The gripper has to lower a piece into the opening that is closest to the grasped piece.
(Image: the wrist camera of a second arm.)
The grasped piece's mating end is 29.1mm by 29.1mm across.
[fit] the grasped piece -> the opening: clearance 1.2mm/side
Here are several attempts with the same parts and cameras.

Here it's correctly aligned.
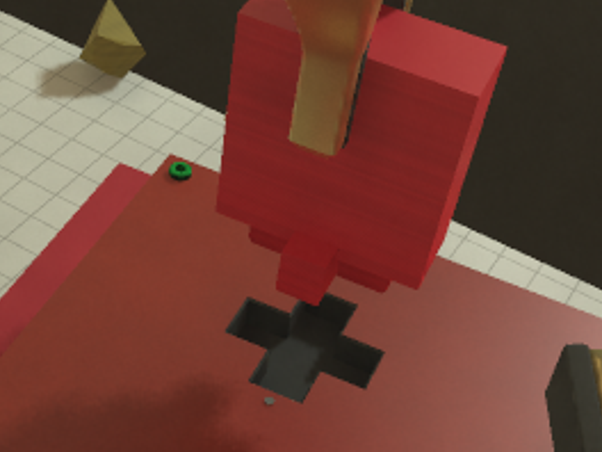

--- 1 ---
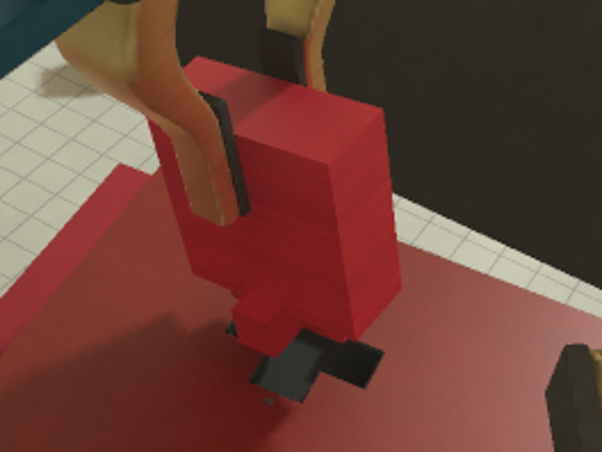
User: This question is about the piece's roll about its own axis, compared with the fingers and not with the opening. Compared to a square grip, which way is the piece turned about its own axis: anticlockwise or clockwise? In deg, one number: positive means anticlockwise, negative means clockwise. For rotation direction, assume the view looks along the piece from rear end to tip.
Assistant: +3

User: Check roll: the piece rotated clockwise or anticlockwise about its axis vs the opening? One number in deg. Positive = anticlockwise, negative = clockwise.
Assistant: -13

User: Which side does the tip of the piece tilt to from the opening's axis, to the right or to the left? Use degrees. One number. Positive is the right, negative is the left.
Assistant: +17

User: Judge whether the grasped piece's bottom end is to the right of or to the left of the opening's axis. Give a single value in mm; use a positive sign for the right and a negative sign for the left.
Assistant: -2.6

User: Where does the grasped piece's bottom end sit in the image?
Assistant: [299, 308]

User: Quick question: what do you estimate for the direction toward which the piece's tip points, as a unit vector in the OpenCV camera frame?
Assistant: [0.19, 0.62, 0.76]

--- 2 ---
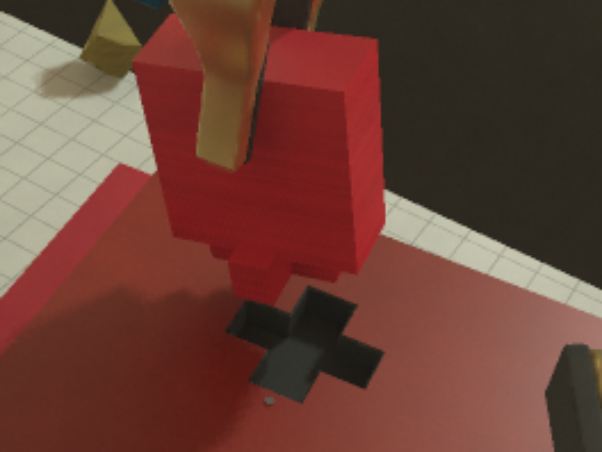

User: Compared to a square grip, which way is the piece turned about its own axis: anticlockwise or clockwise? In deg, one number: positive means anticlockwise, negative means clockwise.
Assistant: -1

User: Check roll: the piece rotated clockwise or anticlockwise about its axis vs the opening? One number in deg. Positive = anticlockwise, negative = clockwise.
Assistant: 0

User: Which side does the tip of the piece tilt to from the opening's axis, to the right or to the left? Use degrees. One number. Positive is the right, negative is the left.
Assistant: +14

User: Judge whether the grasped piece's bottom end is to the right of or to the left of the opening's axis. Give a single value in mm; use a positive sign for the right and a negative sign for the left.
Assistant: -8.4

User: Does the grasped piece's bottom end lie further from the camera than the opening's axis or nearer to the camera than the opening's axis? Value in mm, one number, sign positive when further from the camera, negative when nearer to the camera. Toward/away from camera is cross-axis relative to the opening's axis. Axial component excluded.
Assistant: +11.6

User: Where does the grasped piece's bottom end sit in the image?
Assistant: [281, 257]

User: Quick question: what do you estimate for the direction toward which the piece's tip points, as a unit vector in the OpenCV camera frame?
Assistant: [0.14, 0.62, 0.77]

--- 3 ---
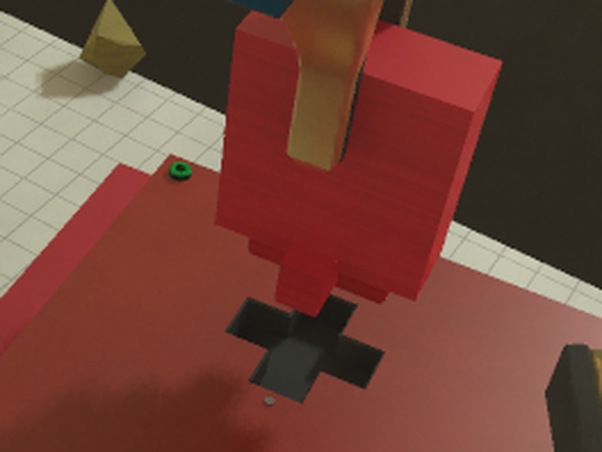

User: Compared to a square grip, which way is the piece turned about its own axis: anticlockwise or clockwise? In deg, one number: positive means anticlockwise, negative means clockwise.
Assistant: 0

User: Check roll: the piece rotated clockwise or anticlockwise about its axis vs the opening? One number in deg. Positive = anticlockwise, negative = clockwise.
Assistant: 0

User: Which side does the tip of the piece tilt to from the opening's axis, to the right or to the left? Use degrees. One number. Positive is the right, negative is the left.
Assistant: 0

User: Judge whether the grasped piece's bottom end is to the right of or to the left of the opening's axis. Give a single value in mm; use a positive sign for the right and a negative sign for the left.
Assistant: +0.2

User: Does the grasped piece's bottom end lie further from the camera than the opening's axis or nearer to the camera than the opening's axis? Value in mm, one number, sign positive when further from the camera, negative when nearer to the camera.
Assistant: -0.2

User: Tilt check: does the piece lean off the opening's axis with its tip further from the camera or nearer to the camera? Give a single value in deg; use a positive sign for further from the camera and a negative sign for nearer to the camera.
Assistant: 0

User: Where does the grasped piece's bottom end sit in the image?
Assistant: [322, 266]

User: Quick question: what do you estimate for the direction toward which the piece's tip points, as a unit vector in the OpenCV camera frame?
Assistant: [-0.09, 0.61, 0.79]

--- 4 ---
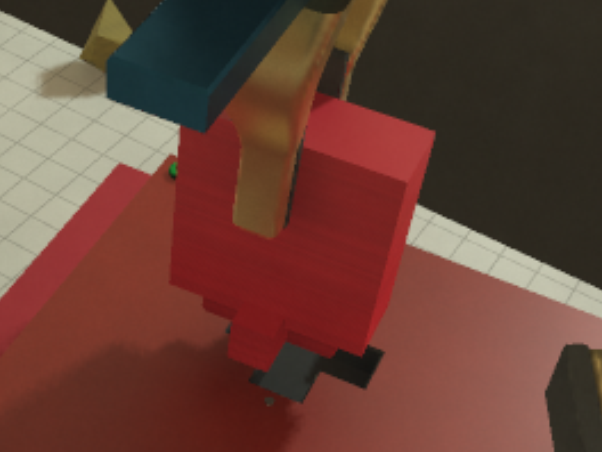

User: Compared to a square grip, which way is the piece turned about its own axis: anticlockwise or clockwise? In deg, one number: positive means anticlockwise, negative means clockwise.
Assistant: 0

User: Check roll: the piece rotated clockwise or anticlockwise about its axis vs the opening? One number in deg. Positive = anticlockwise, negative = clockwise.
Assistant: +1

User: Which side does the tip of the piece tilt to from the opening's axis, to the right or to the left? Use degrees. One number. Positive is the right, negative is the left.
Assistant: +1

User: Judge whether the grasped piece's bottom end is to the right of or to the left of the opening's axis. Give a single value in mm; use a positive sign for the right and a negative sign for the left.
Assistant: -7.1

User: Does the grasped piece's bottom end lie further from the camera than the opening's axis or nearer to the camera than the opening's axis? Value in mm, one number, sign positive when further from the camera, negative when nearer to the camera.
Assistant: -4.2

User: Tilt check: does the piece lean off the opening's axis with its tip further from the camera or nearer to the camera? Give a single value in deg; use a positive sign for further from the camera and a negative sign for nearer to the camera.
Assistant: -1

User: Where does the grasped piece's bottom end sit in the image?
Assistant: [274, 321]

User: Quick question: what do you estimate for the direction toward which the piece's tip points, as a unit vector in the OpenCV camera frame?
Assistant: [-0.09, 0.63, 0.77]

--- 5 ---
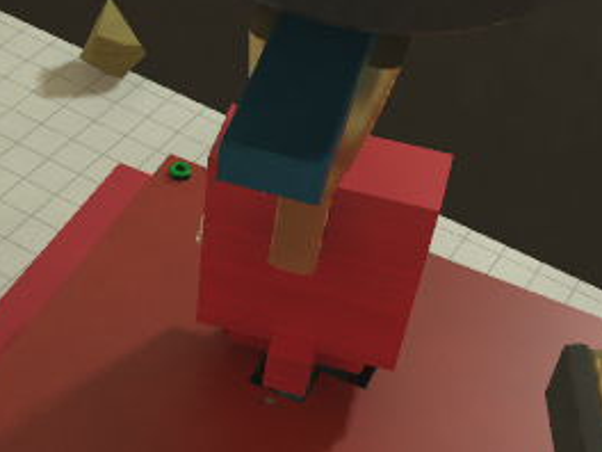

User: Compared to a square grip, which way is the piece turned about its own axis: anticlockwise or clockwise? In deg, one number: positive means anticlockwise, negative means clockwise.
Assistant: 0

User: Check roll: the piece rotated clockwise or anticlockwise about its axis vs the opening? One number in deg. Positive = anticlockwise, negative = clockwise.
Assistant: +10

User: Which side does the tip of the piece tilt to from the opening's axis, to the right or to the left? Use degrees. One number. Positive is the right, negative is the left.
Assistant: +1

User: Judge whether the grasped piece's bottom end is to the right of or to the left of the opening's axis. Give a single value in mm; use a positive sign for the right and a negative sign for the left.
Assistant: -1.3

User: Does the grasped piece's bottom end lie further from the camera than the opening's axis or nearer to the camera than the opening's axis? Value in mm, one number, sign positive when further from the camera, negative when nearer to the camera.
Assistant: -2.4

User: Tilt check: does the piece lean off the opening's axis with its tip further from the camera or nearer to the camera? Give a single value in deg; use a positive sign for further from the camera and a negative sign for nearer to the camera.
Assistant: +1

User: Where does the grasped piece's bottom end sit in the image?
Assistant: [298, 343]

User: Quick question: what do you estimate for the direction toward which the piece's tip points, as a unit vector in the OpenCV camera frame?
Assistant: [-0.08, 0.60, 0.79]

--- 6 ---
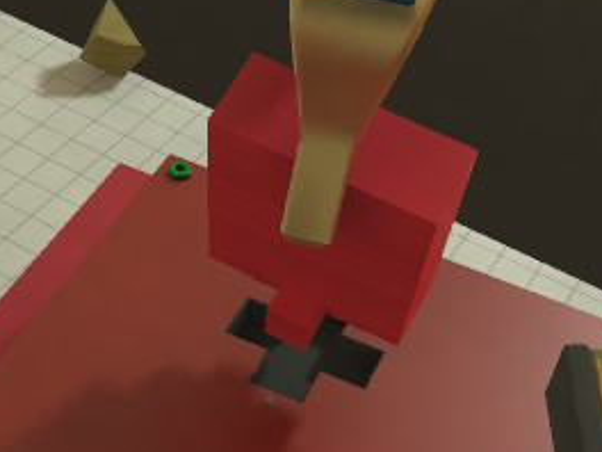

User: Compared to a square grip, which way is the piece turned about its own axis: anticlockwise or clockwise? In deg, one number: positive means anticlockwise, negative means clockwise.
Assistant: -16

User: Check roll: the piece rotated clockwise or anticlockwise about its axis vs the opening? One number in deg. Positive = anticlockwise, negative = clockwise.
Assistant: -3

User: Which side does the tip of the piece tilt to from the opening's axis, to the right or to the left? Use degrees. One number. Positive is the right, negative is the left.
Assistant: +2

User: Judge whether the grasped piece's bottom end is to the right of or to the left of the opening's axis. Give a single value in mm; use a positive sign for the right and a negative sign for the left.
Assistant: +0.1

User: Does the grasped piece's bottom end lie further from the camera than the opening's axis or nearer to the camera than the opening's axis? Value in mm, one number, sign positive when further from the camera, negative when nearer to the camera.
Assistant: -0.1

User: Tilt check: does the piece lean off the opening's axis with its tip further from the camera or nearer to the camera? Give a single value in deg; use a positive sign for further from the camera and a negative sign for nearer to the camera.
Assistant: +16

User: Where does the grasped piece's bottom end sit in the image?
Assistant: [316, 288]

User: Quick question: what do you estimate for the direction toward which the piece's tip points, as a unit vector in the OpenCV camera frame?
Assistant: [-0.01, 0.38, 0.93]

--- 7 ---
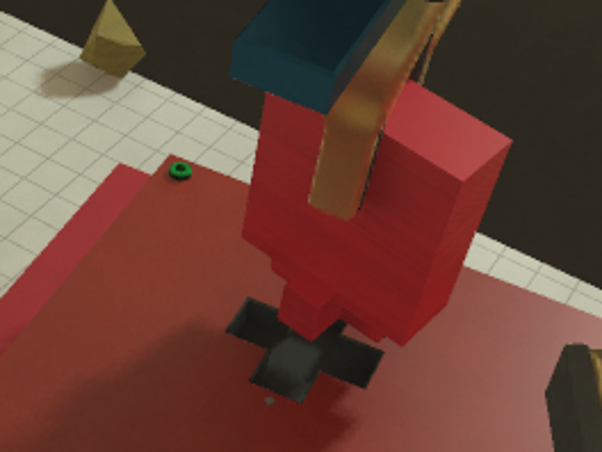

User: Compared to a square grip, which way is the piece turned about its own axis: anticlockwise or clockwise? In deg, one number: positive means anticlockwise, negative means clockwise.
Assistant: -15

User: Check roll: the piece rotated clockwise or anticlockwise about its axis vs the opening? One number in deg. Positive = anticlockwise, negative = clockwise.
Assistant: -15

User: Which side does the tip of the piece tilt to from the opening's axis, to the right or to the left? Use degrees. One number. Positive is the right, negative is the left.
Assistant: -2

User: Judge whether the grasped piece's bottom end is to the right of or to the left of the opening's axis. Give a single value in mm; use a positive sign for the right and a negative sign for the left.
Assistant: +4.2

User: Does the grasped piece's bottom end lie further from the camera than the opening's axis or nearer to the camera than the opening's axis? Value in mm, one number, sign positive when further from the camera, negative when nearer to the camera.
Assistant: +5.1

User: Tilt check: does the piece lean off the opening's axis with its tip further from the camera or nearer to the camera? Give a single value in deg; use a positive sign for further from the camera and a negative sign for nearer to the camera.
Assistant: +1

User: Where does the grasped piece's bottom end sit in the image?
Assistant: [335, 296]

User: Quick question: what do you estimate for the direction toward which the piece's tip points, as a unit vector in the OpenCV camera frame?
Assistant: [-0.12, 0.59, 0.80]
